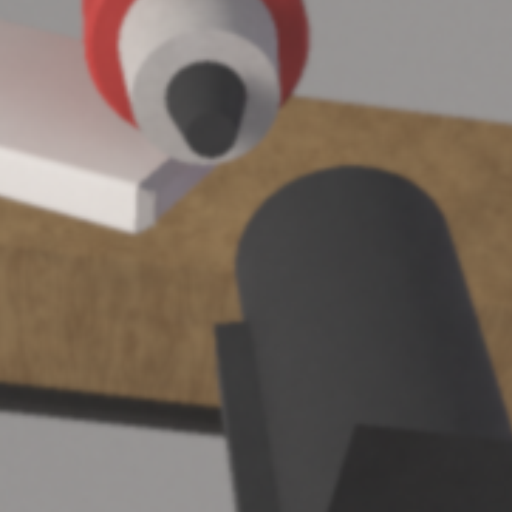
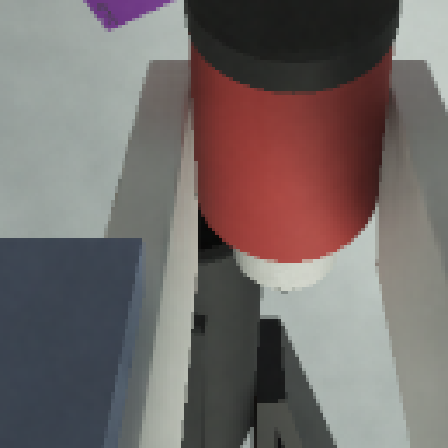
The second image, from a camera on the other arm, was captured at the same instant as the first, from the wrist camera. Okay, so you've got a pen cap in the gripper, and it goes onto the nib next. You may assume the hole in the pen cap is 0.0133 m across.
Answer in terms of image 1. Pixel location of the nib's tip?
(211, 135)

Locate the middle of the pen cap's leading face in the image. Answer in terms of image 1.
(344, 259)

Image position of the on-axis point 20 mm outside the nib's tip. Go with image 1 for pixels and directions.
(232, 277)

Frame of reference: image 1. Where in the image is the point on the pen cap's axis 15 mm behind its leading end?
(371, 374)

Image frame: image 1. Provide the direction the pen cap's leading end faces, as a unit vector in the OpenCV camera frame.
[-0.14, -0.55, 0.82]

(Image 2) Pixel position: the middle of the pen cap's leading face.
(194, 199)

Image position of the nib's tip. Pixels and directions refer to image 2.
(284, 276)

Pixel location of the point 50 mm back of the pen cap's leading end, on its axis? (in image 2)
(194, 409)

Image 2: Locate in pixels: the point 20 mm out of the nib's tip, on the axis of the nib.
(282, 371)

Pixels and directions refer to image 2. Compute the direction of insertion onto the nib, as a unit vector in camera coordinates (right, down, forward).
[0.00, -0.69, -0.72]

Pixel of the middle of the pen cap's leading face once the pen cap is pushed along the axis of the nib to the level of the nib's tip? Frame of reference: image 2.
(194, 197)

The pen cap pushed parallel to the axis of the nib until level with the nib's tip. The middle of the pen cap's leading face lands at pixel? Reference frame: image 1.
(343, 256)

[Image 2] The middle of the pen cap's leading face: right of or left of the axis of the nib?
left

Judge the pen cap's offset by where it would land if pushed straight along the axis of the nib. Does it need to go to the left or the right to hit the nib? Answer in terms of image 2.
right

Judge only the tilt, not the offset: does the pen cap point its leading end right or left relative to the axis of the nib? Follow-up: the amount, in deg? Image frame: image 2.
right, 2 deg

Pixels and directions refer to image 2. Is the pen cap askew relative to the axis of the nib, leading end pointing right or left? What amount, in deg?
right, 2 deg

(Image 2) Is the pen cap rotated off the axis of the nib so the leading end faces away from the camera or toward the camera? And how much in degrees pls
toward, 1 deg

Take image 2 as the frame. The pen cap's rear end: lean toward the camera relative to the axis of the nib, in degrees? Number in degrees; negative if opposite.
-1

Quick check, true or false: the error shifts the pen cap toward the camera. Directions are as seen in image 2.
False

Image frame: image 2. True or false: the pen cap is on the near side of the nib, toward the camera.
False

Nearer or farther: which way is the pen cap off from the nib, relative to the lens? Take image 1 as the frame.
Farther

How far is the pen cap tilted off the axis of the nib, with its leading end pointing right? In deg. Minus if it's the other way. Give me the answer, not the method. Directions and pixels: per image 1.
0
